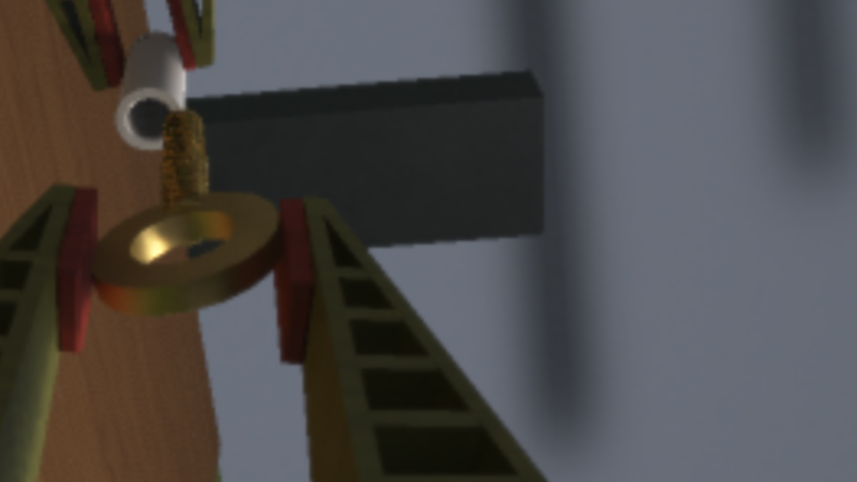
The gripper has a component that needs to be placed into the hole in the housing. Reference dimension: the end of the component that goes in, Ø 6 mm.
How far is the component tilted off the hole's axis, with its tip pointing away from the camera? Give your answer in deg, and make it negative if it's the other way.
4.9
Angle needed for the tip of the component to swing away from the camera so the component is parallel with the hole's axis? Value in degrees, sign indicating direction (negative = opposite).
-4.9
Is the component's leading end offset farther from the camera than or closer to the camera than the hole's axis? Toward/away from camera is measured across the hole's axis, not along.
Closer
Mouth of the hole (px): (149, 119)
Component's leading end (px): (183, 126)
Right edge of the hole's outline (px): (171, 121)
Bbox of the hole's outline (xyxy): [127, 99, 171, 140]
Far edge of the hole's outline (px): (148, 140)
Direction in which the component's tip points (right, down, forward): [-0.02, -0.37, 0.93]
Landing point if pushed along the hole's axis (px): (184, 103)
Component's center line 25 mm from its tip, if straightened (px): (179, 209)
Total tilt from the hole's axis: 5.1°
